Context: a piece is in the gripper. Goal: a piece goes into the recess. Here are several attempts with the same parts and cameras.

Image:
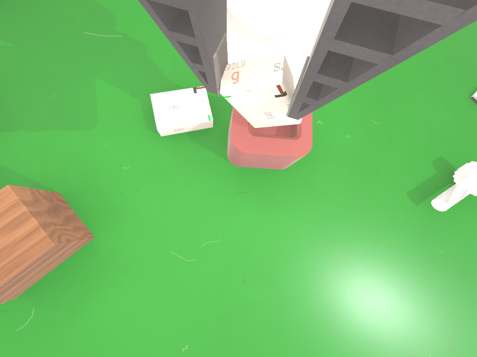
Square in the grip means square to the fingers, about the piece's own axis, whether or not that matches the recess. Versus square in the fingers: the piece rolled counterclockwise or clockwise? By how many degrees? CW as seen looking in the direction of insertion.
Counterclockwise, 16°
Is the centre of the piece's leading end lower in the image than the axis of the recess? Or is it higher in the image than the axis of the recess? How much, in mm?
Lower, 1 mm
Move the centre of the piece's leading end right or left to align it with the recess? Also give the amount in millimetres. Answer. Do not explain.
Right, 2 mm
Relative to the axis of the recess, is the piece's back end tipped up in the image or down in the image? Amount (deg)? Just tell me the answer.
Up, 1°

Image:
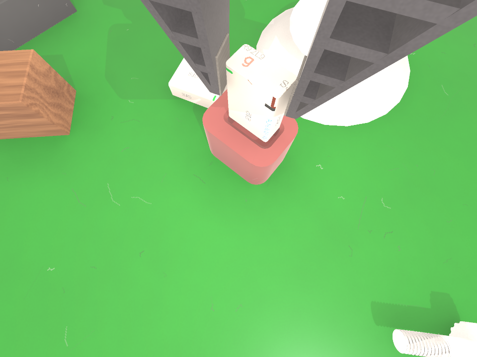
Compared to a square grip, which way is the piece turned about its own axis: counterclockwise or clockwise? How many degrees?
Clockwise, 19°
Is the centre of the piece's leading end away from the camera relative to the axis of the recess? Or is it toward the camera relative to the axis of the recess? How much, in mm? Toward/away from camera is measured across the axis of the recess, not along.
0 mm
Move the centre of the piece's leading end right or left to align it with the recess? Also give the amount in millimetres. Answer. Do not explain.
0 mm
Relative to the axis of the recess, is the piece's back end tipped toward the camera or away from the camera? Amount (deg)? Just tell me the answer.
0°

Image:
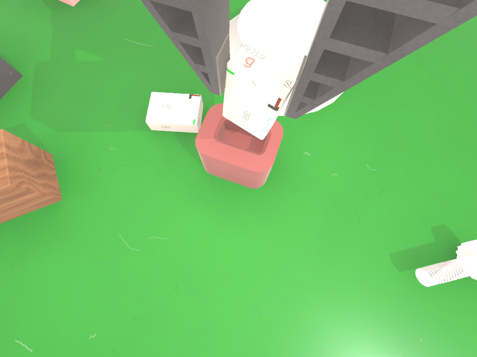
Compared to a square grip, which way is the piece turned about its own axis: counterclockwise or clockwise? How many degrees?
Clockwise, 12°
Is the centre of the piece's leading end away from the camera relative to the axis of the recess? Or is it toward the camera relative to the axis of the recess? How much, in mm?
Away, 3 mm
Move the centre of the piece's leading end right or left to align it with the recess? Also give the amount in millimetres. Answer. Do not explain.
Left, 2 mm
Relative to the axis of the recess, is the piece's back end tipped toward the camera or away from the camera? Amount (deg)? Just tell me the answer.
Toward, 2°

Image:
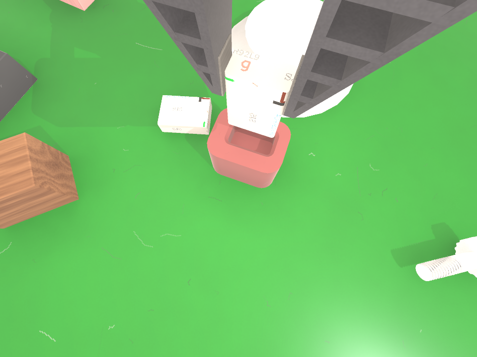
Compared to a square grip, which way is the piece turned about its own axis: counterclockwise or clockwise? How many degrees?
0°
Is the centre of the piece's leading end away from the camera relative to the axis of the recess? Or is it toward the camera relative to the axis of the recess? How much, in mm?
0 mm
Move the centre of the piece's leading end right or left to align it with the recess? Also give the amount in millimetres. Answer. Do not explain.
0 mm
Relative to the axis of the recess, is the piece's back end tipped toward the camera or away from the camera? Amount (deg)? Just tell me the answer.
0°

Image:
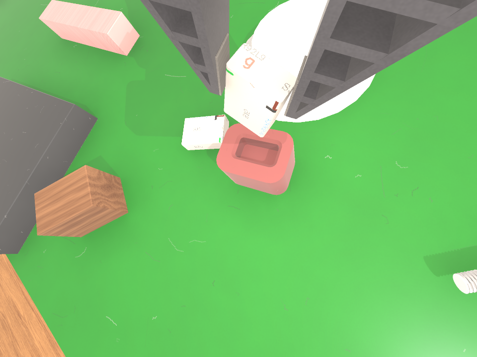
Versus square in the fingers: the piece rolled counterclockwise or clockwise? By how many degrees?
Clockwise, 15°
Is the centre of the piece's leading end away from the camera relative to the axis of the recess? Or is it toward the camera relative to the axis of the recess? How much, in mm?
Away, 5 mm
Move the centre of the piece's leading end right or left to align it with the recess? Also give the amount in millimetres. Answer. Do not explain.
Left, 4 mm
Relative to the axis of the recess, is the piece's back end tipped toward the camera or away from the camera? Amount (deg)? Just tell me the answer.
Toward, 13°

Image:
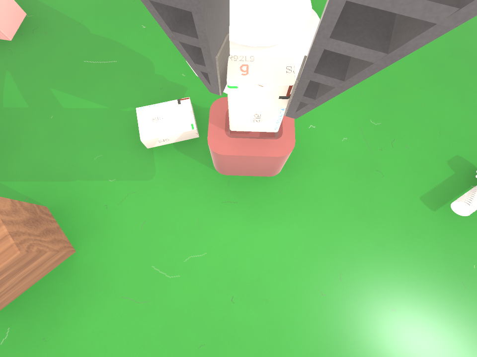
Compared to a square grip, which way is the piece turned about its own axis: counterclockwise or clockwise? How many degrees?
Counterclockwise, 18°
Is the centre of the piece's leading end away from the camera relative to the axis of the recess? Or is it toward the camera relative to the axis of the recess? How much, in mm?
Toward, 1 mm
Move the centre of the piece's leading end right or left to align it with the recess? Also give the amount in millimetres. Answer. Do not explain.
0 mm
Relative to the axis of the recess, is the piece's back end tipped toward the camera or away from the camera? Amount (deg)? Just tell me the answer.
0°

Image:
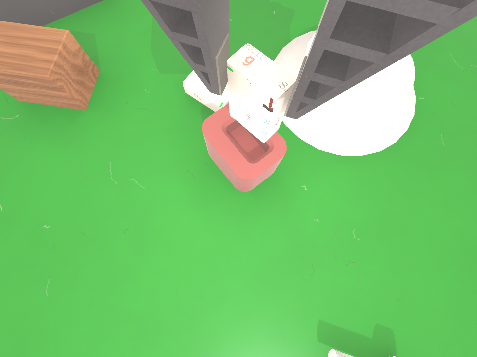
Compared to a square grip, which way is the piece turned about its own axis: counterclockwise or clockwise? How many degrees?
Clockwise, 24°
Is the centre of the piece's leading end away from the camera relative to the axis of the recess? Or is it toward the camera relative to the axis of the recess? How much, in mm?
Away, 3 mm
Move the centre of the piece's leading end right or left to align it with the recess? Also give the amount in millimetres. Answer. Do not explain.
Left, 2 mm
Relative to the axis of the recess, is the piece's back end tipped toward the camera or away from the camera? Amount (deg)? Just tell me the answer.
Away, 2°

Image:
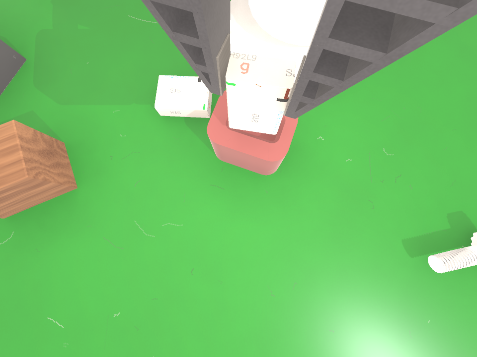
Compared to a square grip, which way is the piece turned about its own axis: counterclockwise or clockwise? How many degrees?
Counterclockwise, 10°
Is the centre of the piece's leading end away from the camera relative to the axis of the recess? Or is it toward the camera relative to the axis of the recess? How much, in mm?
Toward, 2 mm
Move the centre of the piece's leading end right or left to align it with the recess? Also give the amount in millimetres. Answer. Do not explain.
Right, 1 mm
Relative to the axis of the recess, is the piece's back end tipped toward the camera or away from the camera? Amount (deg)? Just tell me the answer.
Away, 5°
